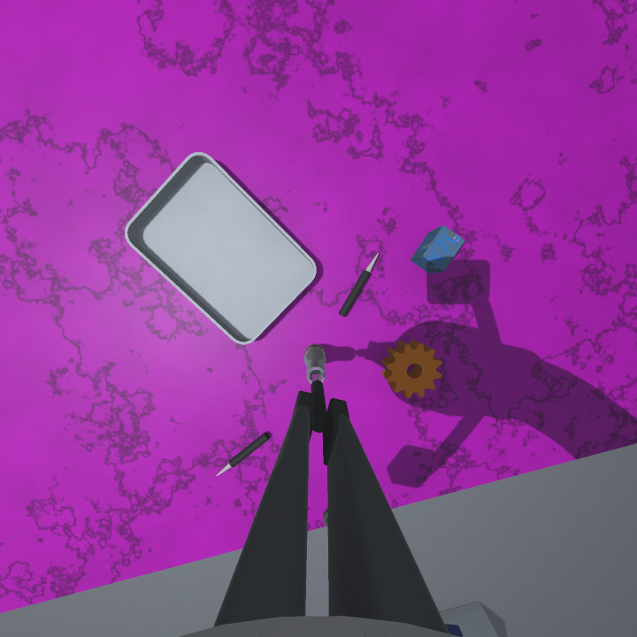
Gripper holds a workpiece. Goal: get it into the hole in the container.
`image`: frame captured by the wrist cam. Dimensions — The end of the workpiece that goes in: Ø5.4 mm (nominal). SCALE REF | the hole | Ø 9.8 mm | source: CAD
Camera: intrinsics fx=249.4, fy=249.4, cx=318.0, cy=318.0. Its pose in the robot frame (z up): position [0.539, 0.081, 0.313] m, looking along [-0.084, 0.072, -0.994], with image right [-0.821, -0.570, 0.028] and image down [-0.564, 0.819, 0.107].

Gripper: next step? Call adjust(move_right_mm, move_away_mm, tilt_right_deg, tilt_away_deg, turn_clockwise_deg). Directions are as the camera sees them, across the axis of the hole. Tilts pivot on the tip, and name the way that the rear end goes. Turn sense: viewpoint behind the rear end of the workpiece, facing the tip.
adjust(-0.3, 1.0, 0, 0, 0)
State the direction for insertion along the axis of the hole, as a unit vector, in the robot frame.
[0.00, 0.00, -1.00]
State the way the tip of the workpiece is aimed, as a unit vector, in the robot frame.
[0.00, 0.00, -1.00]
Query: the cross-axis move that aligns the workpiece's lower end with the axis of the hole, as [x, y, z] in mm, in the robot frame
[-0.4, 0.9, 0.0]
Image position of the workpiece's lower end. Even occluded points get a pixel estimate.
(316, 375)
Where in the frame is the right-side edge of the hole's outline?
(322, 375)
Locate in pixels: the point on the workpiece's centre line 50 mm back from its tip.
(318, 407)
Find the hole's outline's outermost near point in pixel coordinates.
(315, 369)
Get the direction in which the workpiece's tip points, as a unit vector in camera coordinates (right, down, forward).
[-0.03, -0.11, 0.99]
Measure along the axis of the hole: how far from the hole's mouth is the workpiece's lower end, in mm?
1.3 mm
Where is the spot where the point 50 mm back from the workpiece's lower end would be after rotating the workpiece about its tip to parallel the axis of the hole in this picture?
(318, 407)
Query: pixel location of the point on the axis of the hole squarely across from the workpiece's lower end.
(316, 376)
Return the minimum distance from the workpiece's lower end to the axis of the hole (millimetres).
1.0 mm
